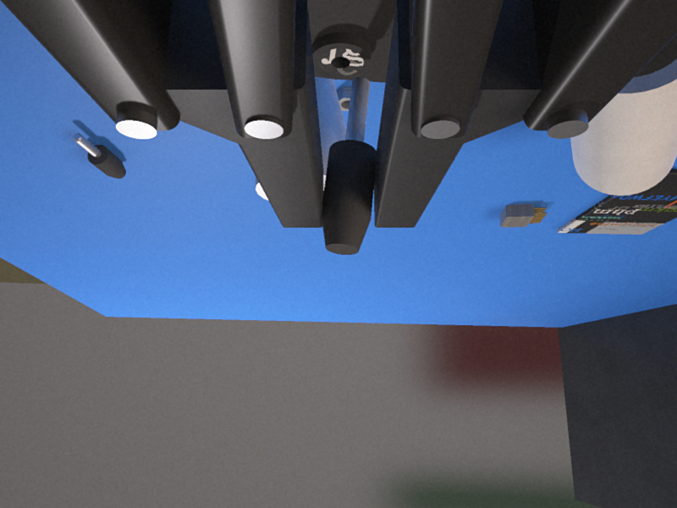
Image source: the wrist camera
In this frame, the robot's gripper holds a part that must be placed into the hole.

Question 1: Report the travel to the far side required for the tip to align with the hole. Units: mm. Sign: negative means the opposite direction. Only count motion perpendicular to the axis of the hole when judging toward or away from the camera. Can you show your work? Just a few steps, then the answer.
Tip at (361, 80), hole at (340, 62)
Gap along the axis ≈ 3.6 mm
Pushed straight in, it lands at (361, 66)
Its miss has a component of 3.9 px to the far side
Scale that way ≈ 2.68 px/mm
Offset = 3.9 / 2.68 = 1.5 mm
Final answer: -1.5

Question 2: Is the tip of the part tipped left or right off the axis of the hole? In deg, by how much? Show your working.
Tip at (361, 80)
30 mm back along its center line: (347, 204)
If it were straight, that would be at (362, 208)
The difference has a component of 15.3 px left
At about 4.87 px/mm, that's 15.3 / 4.87 = 3.1 mm
Its back end leans asin(3.1 / 30) = 6° that way, so its tip points right
Final answer: 6° right

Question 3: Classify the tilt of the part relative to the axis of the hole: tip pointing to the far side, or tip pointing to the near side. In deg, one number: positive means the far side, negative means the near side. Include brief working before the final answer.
Tip at (361, 80)
30 mm back along its center line: (347, 204)
If it were straight, that would be at (362, 208)
The difference has a component of 3.4 px to the near side
At about 1.64 px/mm, that's 3.4 / 1.64 = 2.1 mm
Its back end leans asin(2.1 / 30) = 4° that way, so its tip points to the far side
Final answer: 4

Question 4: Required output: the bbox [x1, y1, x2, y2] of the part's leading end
[355, 76, 367, 84]

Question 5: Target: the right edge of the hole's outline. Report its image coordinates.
(350, 62)

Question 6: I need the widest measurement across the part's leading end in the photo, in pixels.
13

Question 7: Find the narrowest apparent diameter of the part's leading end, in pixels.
8

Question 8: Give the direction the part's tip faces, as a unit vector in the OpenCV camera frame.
[0.11, -0.94, 0.31]

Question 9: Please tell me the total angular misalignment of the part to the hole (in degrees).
7
